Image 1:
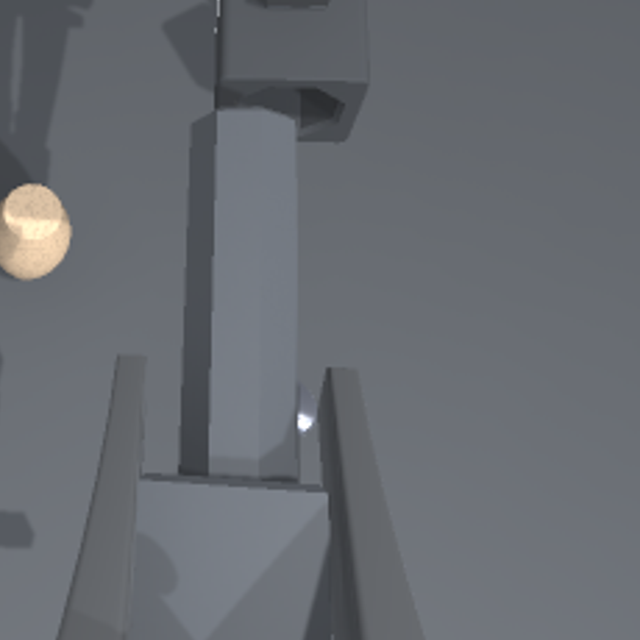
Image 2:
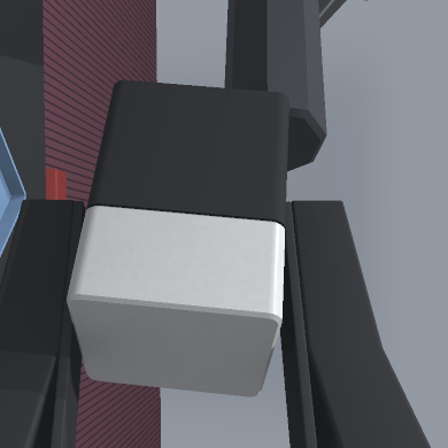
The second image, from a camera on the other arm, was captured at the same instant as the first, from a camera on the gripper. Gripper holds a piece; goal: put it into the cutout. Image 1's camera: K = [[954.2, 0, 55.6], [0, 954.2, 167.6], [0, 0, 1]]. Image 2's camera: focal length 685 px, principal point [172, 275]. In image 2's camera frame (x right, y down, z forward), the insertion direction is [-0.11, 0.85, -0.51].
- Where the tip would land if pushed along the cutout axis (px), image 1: [244, 78]
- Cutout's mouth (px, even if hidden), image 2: [198, 145]
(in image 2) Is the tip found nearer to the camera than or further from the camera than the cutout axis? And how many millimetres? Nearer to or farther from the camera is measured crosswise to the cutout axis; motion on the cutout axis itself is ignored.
Further, 8 mm
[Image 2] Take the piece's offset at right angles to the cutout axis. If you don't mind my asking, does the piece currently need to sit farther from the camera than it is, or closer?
closer
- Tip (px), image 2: [273, 145]
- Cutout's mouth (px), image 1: [286, 112]
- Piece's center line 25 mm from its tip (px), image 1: [241, 280]
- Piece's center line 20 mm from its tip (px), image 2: [272, 60]
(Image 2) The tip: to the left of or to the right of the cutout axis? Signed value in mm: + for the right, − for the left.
12
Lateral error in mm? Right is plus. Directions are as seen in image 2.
12 mm
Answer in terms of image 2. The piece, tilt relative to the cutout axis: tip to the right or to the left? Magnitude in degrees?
Right, 2 degrees
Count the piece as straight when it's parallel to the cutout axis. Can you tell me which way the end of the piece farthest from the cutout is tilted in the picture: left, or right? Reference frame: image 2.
Left
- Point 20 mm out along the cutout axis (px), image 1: [287, 222]
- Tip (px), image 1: [244, 125]
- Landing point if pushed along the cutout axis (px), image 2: [271, 185]
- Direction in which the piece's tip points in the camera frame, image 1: [0.08, -0.93, 0.35]
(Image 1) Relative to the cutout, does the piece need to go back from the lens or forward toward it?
Back from the lens, 12 mm.
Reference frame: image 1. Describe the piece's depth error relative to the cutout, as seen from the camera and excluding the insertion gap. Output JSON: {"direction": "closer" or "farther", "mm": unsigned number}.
{"direction": "closer", "mm": 12}
